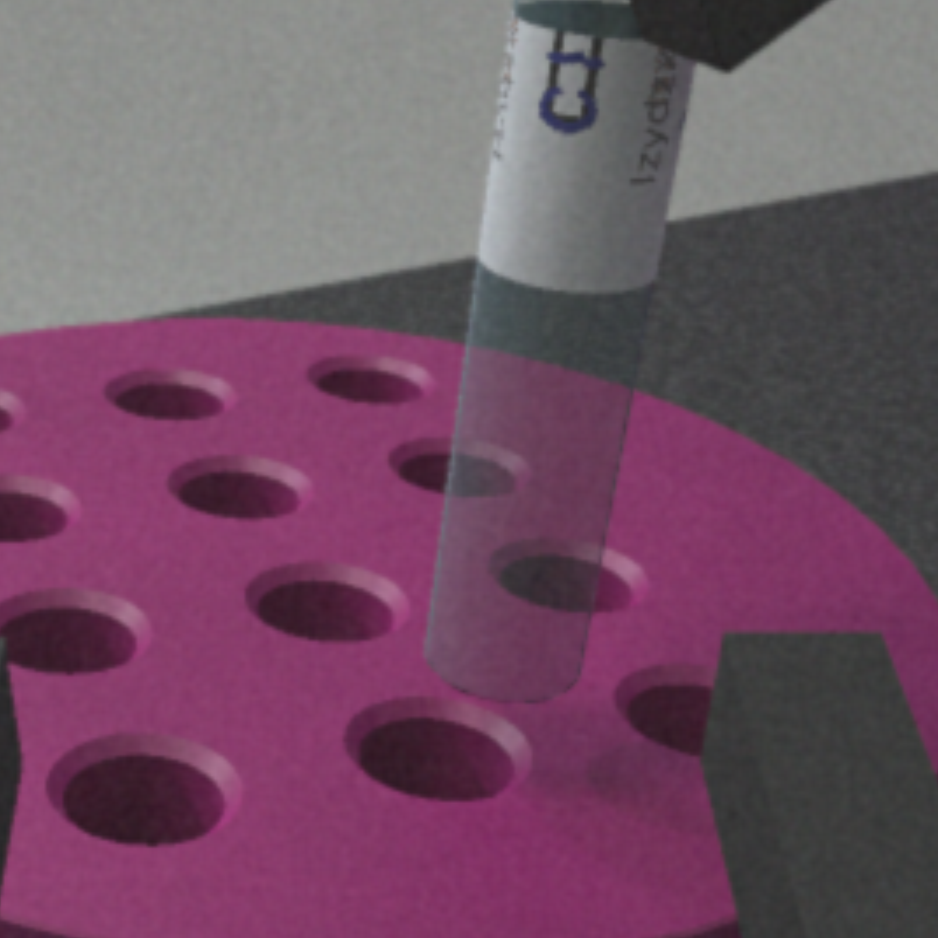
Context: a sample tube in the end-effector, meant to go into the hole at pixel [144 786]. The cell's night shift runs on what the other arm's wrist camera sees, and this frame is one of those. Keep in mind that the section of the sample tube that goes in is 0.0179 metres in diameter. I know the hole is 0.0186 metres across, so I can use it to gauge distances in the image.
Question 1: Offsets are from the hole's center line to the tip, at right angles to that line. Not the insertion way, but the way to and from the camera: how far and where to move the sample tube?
14.8 mm closer to the camera
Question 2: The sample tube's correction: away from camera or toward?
Toward the camera.
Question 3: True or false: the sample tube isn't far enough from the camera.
False
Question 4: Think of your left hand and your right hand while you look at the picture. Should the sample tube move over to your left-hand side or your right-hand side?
It should move over to the left-hand side.
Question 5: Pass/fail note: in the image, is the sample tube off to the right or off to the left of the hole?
Off to the right
